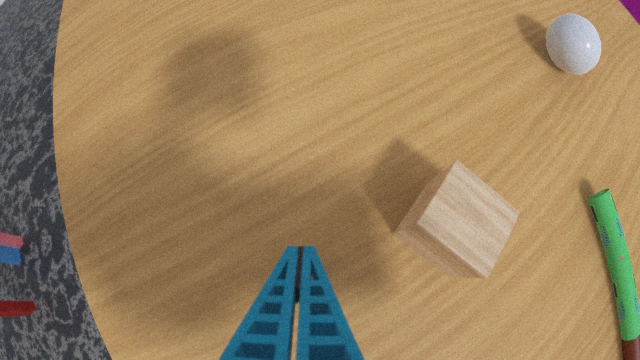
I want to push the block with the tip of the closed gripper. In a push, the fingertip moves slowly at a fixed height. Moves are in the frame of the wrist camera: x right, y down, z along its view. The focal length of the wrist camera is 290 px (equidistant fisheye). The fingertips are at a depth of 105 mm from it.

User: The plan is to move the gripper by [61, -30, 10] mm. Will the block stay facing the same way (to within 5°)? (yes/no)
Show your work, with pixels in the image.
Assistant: The push goes from [301, 253] to [447, 173].
In the image, it goes mostly right.
The center of mass is at [453, 225]. Projected to the push's height, it's at [448, 227].
The push's line passes above the center of mass.
Pushing right, above the center of mass, turns it clockwise.
Answer: no
